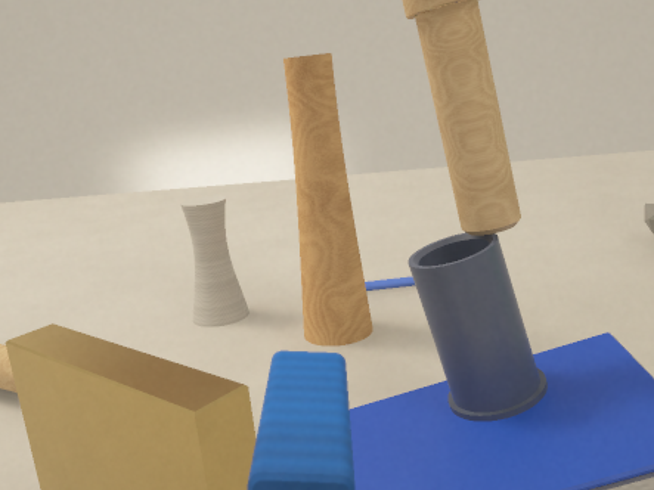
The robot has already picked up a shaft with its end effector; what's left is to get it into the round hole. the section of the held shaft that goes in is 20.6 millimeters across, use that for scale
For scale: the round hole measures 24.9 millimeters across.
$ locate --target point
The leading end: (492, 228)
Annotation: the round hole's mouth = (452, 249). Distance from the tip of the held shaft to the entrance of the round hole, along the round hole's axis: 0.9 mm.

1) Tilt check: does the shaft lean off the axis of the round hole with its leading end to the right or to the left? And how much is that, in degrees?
left, 5°
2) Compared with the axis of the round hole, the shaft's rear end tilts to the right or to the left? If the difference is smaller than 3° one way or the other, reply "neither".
right
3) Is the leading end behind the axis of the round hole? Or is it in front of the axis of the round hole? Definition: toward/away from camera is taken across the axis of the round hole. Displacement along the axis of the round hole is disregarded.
behind
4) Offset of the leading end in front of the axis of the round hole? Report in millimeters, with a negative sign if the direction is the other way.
-7.4
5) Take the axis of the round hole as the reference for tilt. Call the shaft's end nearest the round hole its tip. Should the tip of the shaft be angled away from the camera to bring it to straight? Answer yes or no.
yes
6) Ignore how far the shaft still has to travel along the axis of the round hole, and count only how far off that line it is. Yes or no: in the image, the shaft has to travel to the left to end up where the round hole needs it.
Yes
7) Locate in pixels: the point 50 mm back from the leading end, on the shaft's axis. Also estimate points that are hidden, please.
(462, 85)
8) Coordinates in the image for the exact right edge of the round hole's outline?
(487, 238)
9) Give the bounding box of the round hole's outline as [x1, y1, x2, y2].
[417, 234, 488, 264]
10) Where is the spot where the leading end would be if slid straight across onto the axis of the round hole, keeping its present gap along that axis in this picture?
(451, 246)
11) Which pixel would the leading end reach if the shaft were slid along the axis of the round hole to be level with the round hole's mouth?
(492, 230)
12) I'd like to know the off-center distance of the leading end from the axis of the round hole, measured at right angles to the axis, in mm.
16.7 mm
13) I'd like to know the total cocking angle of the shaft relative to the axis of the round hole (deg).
5°
